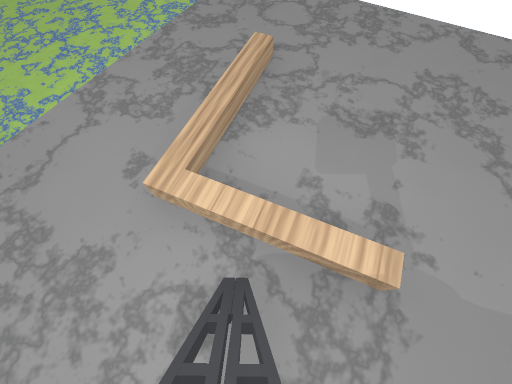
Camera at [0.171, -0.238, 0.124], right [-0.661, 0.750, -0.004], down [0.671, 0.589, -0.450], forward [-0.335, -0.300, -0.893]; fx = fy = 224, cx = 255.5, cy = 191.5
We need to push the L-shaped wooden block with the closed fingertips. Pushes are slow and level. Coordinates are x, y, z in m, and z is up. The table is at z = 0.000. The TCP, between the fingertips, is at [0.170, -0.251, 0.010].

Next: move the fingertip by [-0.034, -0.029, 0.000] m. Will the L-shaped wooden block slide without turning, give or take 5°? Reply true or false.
true
